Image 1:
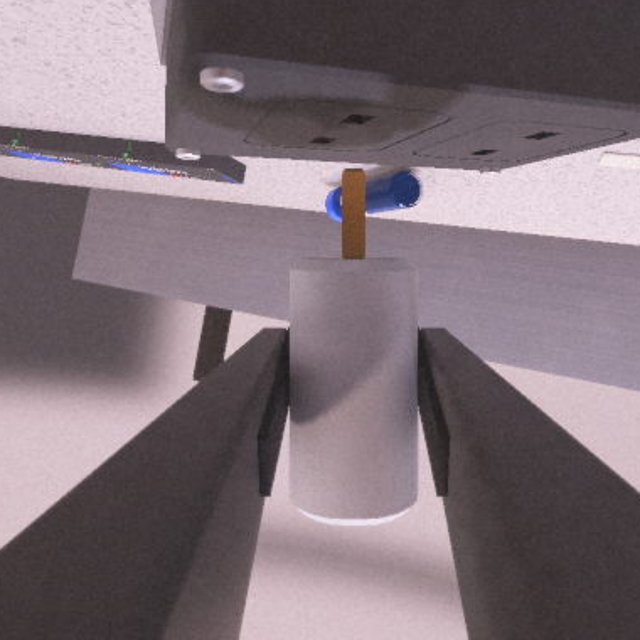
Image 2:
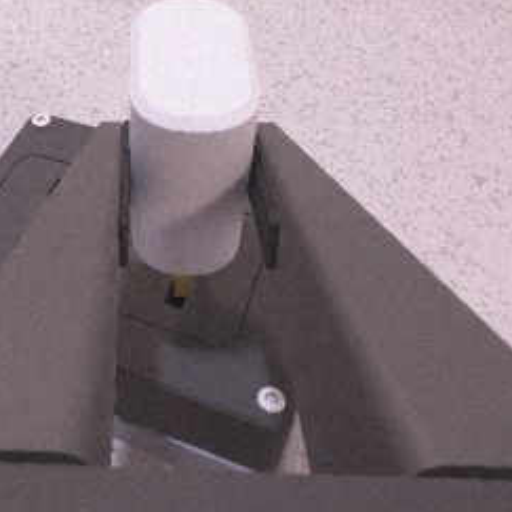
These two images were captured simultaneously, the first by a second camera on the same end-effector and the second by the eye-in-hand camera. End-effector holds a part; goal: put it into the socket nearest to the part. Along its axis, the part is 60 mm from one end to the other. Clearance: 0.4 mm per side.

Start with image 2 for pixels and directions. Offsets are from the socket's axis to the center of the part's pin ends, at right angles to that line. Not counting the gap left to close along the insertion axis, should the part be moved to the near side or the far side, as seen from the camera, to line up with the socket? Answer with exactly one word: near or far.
far

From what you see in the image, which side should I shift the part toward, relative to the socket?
The right

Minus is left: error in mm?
-2.8 mm

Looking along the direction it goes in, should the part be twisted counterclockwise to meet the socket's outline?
No.

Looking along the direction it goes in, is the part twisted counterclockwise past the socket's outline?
Yes.

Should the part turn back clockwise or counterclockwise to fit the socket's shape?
clockwise
